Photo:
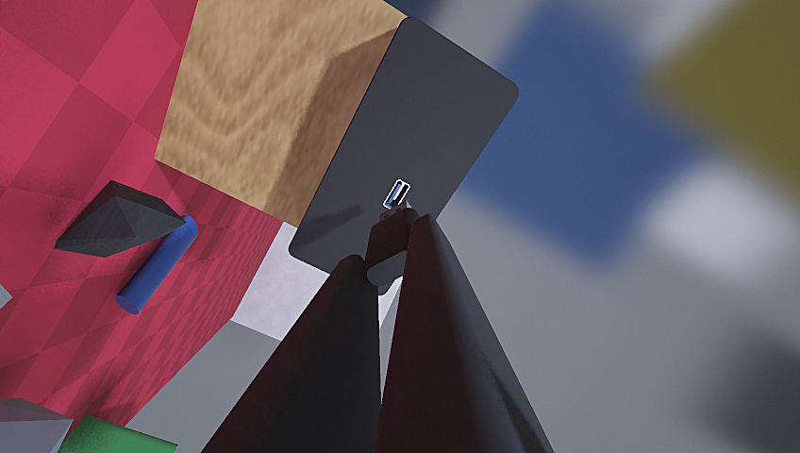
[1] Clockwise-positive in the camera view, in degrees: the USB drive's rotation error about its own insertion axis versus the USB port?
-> 29°
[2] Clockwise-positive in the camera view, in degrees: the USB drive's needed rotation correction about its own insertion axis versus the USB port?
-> -29°
